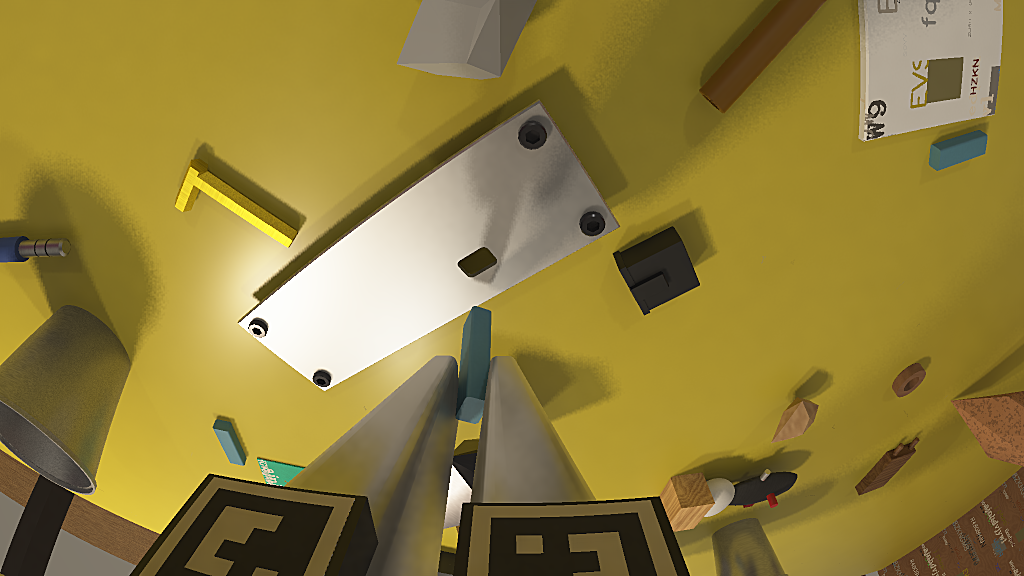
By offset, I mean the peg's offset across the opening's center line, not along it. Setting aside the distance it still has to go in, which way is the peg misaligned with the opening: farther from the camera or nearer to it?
Farther
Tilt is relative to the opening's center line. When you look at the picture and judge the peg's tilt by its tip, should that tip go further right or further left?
The tip should go further left.
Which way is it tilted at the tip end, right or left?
right
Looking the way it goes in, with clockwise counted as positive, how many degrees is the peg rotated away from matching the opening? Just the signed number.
-33
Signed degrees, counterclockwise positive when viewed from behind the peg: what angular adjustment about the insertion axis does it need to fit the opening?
-33
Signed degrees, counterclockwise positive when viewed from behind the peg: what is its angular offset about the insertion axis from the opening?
+33
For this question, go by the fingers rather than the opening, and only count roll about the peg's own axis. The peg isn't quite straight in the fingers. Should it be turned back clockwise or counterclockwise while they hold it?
It should be turned back counterclockwise, 23 degrees.
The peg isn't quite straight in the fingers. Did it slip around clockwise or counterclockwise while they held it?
It slipped around clockwise, 23 degrees.
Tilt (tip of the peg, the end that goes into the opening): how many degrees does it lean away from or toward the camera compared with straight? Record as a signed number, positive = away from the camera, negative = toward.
2°
